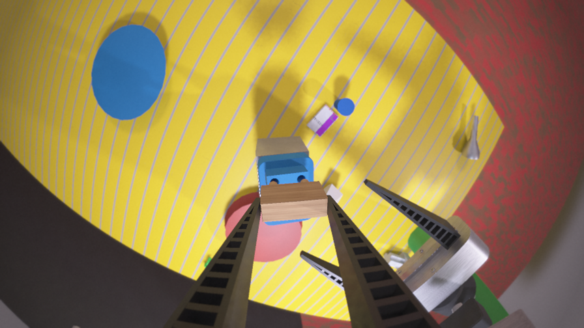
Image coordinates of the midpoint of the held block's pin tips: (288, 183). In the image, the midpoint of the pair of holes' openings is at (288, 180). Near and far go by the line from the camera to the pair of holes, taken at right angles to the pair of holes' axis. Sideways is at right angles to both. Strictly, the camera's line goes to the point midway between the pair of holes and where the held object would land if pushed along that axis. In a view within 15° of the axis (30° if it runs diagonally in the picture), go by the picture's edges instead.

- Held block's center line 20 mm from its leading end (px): (291, 196)
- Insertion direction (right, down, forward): [-0.22, -0.33, 0.92]
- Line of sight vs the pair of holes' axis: 27°
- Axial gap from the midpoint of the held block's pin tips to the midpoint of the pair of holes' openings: 24.3 mm
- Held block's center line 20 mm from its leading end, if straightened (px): (294, 195)
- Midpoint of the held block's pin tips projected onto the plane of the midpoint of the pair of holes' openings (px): (283, 172)
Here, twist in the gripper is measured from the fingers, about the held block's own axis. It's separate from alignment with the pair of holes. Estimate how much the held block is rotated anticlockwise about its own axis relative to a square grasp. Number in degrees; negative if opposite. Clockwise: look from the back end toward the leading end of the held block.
0
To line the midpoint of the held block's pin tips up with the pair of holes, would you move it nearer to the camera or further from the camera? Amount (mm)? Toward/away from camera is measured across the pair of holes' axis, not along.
9.5 mm further
